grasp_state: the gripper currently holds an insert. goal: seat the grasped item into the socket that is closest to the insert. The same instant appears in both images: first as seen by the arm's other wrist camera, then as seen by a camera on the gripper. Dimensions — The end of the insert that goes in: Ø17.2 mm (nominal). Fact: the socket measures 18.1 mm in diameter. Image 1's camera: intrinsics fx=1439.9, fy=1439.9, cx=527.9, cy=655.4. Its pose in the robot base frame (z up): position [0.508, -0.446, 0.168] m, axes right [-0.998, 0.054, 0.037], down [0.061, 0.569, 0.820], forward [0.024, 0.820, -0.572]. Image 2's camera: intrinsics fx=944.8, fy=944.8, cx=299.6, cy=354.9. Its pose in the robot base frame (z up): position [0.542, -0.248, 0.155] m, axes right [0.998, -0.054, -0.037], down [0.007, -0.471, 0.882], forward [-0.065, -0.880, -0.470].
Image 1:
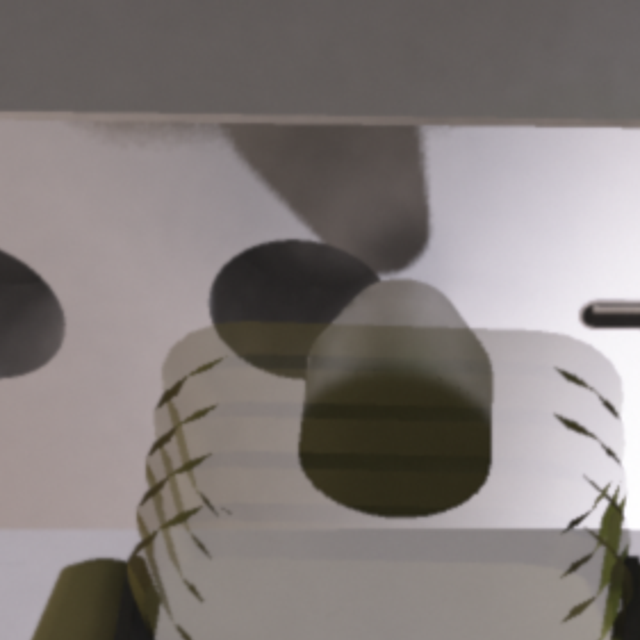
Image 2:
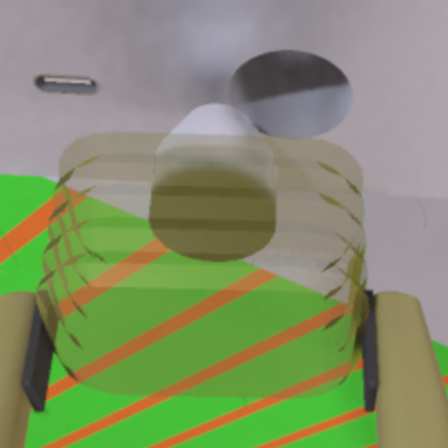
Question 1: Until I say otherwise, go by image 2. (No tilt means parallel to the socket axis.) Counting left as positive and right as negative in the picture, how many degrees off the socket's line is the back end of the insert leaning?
-2°

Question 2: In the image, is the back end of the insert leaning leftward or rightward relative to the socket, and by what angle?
Rightward, 2°

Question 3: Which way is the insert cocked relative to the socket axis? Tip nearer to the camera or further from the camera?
further

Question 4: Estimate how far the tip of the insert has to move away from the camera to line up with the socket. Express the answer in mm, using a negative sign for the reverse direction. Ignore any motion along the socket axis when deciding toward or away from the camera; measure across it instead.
-4
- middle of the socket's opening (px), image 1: (301, 313)
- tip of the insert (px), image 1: (404, 317)
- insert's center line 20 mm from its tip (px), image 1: (393, 482)
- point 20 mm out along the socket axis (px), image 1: (290, 463)
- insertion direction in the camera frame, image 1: [-0.04, -0.82, 0.57]
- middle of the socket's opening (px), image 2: (290, 97)
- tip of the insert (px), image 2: (218, 129)
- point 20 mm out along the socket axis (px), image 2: (284, 209)
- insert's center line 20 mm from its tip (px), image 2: (211, 238)
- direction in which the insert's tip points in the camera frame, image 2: [0.00, -0.85, 0.52]
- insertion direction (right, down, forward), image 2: [0.04, -0.88, 0.47]
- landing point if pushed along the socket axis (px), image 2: (220, 108)
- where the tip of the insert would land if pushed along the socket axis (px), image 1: (404, 289)

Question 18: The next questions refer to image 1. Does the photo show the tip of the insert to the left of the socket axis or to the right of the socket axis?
right
